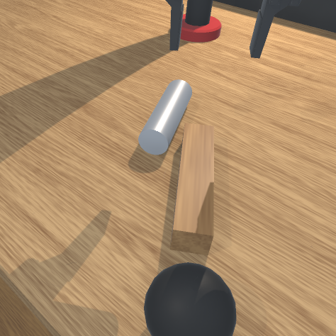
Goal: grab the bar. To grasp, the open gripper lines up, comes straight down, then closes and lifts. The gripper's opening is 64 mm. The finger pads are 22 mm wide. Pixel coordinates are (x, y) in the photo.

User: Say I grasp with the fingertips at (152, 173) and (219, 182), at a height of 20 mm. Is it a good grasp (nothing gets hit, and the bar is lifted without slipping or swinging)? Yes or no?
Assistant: Yes
